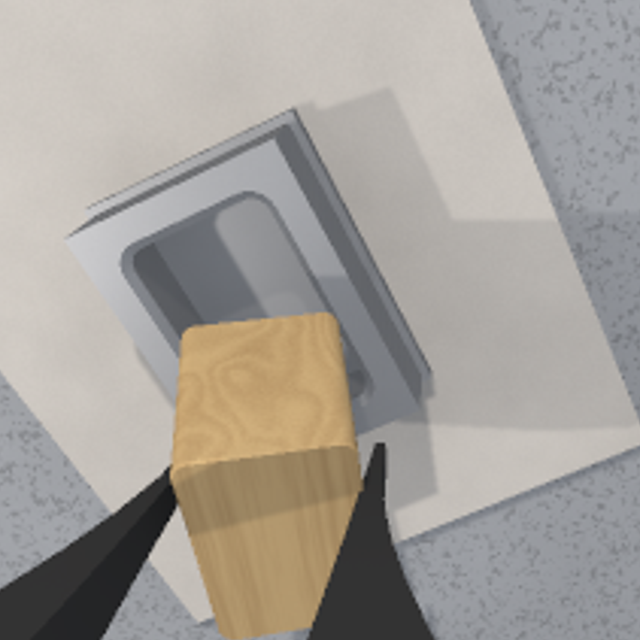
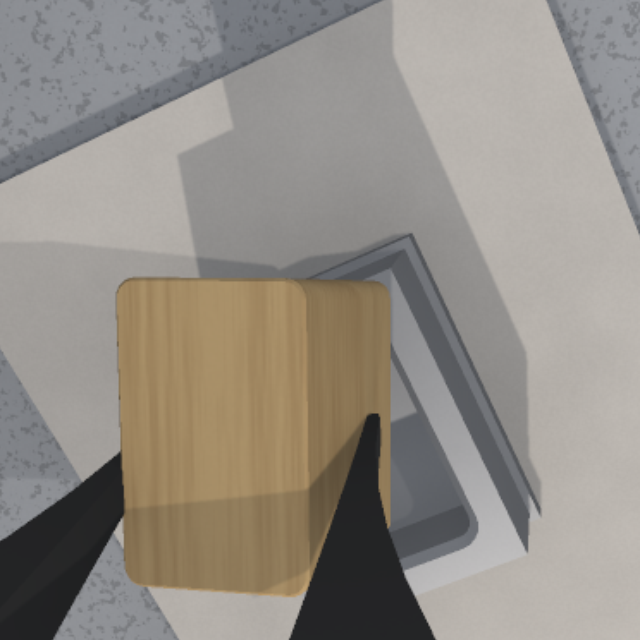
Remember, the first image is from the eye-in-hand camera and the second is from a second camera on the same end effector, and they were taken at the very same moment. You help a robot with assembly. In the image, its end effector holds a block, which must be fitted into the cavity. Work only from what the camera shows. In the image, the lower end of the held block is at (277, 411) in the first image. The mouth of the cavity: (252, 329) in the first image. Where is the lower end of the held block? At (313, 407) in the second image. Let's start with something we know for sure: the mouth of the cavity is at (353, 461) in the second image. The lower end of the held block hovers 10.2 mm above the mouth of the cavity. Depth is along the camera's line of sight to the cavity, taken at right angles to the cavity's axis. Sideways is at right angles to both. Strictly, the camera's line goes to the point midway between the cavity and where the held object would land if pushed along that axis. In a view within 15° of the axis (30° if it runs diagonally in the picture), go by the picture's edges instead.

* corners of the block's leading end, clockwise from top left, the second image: (238, 282), (388, 283), (389, 533), (242, 525)
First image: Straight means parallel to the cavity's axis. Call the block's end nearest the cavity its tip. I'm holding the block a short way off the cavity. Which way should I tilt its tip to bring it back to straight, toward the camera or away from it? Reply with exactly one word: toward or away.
away
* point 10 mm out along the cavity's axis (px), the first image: (244, 346)
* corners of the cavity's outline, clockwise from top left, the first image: (122, 258), (258, 194), (371, 394), (247, 447)
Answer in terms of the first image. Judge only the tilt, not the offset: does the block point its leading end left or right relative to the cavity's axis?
left
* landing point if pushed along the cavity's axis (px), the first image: (283, 391)
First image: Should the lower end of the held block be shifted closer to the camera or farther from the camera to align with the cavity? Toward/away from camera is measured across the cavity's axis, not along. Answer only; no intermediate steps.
closer
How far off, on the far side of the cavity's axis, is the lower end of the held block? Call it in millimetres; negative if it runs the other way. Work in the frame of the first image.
12
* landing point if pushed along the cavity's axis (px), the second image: (324, 390)
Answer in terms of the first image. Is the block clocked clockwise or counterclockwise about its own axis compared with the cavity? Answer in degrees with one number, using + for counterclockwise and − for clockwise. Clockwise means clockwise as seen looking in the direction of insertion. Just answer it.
-22
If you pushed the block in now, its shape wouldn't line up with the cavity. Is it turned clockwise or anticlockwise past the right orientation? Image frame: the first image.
It's turned clockwise past it.
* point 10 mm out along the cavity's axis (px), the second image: (344, 480)
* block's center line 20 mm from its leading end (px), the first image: (280, 472)
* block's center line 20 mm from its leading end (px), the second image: (270, 420)
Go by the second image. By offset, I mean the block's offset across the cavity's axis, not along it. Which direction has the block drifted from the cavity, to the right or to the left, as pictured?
It has drifted to the left.
